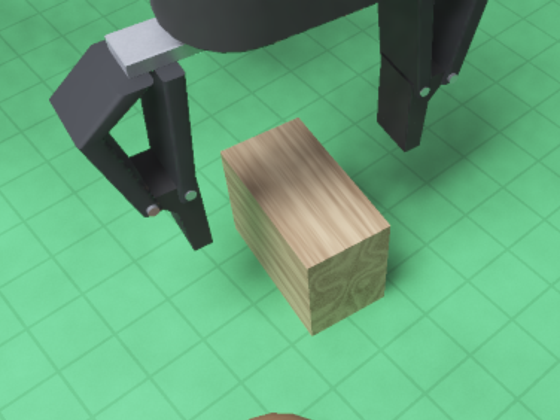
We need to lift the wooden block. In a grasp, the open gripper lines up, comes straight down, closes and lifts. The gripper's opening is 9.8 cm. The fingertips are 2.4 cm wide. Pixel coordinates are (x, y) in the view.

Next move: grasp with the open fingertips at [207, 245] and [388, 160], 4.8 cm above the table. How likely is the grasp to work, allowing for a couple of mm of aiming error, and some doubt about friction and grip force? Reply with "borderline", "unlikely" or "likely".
likely
